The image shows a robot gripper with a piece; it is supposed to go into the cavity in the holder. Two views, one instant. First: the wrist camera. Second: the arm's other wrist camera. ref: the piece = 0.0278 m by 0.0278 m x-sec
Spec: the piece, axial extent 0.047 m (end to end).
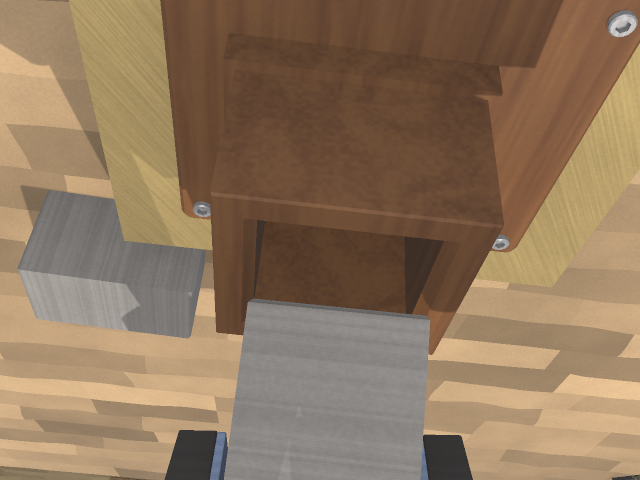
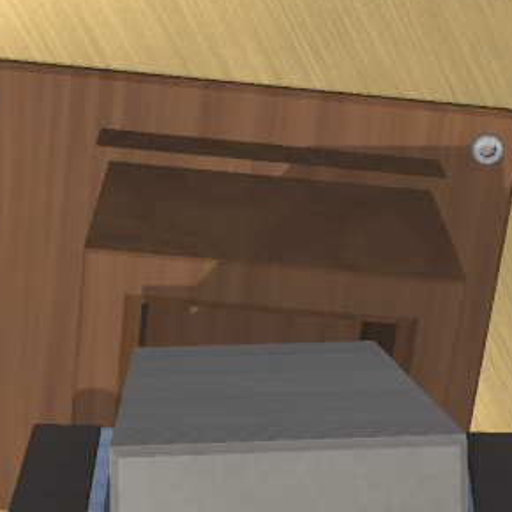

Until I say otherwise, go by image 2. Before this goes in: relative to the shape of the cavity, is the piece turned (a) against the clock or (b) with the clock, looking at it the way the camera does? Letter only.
a

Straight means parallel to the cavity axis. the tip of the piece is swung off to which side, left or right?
left

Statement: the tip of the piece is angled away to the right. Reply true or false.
false

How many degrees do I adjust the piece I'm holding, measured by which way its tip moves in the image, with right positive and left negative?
3°

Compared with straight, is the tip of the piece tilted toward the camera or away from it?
The tip is tilted 20° away from the camera.

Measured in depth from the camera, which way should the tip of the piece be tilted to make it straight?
Toward the camera

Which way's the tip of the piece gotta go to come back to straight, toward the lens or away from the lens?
Toward
